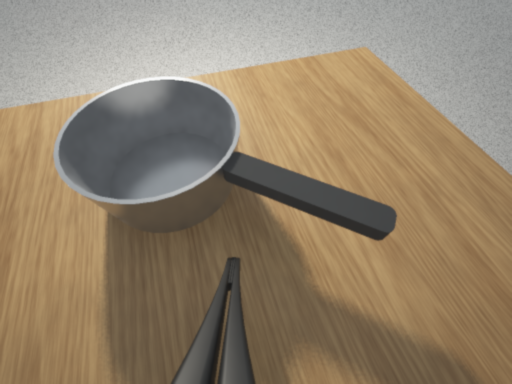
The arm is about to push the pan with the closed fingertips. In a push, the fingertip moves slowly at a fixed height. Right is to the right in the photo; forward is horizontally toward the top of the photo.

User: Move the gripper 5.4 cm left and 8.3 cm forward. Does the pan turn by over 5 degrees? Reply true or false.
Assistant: false
